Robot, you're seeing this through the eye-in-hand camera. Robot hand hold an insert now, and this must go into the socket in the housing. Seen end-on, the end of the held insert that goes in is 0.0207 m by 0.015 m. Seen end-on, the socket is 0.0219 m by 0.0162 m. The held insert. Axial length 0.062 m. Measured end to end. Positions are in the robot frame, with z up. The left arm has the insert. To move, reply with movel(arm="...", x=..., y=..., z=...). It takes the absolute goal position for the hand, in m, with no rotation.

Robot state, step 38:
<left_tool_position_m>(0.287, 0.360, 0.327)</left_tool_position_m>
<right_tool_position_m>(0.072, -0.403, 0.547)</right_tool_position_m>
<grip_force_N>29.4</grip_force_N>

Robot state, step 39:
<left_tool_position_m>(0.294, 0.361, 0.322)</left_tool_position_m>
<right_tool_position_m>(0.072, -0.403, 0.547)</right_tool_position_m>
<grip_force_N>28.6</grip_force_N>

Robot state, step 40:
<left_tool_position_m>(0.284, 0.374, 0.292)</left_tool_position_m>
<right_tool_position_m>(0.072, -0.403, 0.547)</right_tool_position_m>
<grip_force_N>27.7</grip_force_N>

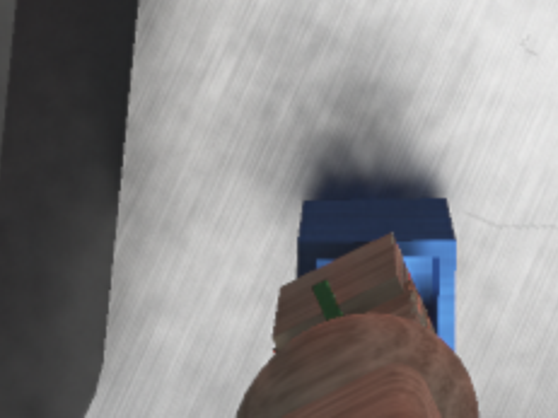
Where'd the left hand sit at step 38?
(0.287, 0.360, 0.327)
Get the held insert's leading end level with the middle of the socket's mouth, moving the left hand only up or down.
movel(arm="left", x=0.284, y=0.374, z=0.290)
